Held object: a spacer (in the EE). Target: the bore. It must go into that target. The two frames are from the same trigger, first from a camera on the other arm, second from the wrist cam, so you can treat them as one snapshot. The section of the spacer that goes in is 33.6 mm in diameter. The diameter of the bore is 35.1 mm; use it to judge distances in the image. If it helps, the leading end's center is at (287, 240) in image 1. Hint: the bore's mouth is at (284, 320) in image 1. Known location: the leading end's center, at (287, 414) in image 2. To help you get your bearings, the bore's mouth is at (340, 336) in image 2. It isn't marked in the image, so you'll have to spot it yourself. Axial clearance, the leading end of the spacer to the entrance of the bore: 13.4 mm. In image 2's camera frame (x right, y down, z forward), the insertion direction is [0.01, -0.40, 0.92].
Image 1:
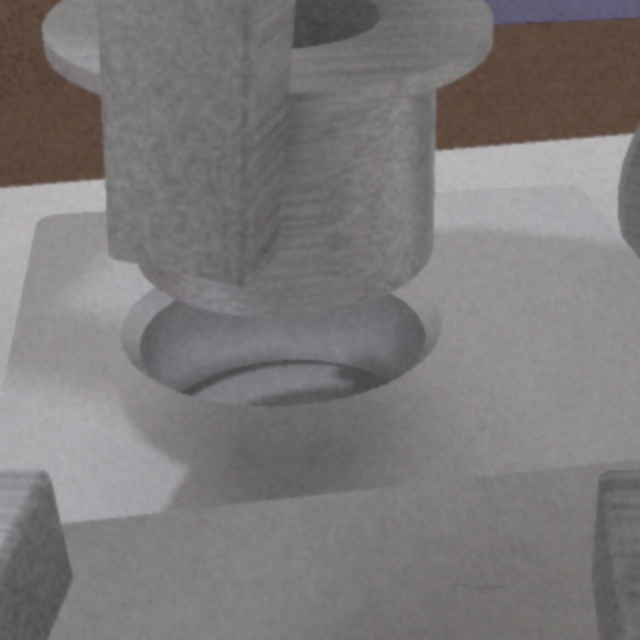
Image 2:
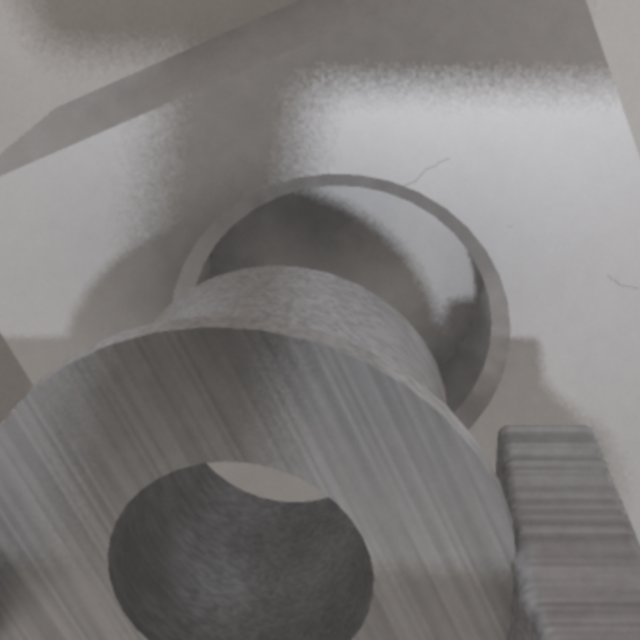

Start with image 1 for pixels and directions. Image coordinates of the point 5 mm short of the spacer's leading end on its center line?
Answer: (284, 201)
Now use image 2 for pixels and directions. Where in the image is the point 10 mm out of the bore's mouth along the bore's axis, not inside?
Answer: (336, 377)
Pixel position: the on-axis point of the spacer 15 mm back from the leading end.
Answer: (263, 496)
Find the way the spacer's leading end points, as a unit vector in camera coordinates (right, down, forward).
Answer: [0.06, -0.40, 0.91]
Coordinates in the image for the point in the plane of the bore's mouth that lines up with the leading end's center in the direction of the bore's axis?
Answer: (297, 355)
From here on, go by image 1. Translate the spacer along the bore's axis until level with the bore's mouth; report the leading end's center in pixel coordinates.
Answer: (291, 342)
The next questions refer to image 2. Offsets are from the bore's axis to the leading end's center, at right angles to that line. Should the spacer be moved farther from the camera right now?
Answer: No
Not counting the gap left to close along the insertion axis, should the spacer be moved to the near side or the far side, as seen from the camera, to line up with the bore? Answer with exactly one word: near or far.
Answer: near
